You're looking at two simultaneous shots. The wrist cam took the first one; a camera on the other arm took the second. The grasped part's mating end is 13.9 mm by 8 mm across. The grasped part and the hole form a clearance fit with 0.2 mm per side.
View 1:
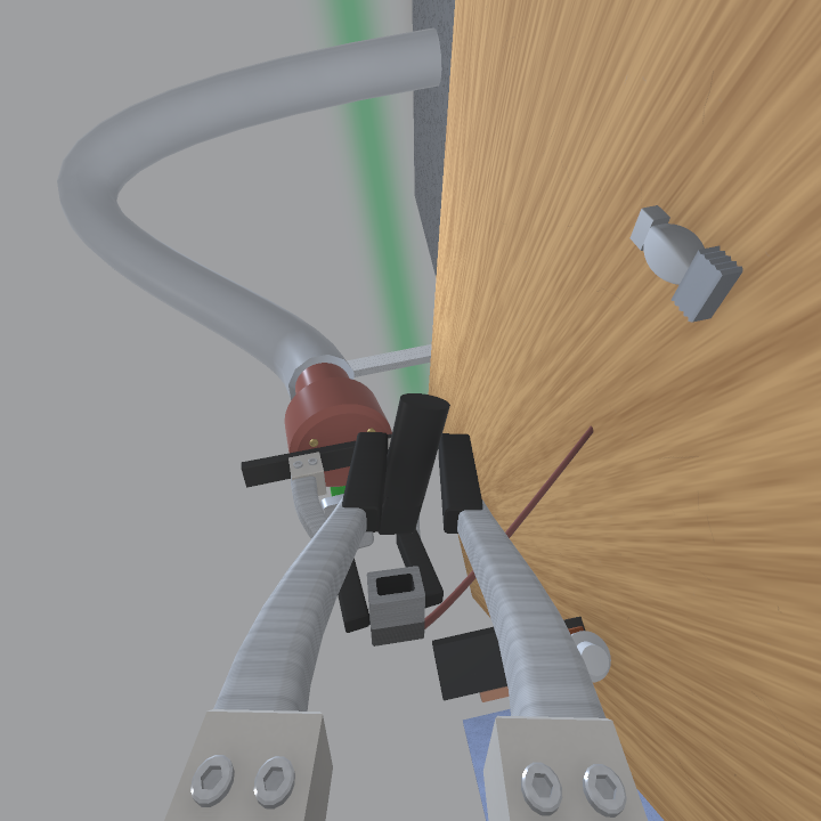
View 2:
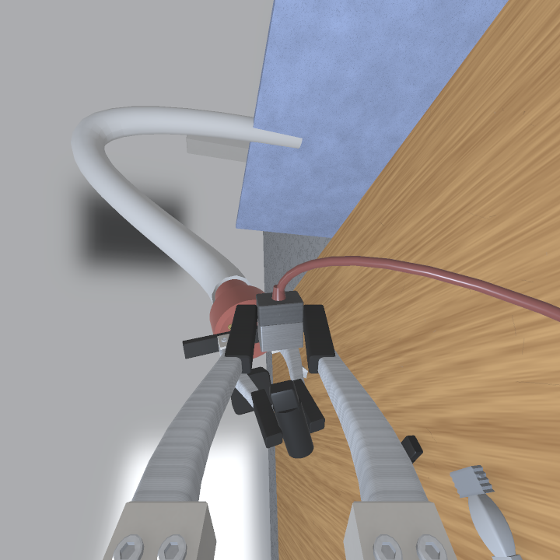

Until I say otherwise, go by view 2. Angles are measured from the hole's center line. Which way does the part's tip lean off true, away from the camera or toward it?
Toward
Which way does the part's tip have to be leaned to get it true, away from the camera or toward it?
Away
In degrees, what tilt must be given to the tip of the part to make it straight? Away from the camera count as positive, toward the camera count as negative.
+2°
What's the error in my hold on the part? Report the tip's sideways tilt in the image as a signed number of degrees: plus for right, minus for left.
-12°
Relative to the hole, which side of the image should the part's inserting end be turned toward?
Right
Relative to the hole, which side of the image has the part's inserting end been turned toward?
Left
